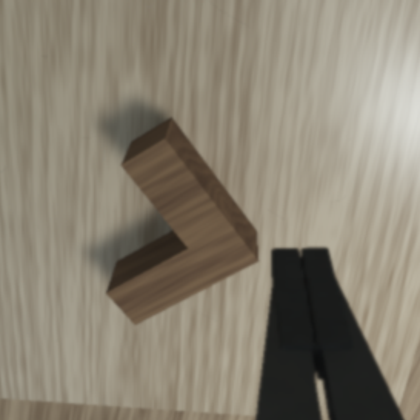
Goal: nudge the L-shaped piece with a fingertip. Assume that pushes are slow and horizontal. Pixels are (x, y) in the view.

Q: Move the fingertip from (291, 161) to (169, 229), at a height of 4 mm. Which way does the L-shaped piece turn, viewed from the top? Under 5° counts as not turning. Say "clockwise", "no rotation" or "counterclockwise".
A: no rotation

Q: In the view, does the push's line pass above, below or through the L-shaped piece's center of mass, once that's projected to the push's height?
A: Through it

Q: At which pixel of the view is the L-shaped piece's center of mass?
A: (182, 229)

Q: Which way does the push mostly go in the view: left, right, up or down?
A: left
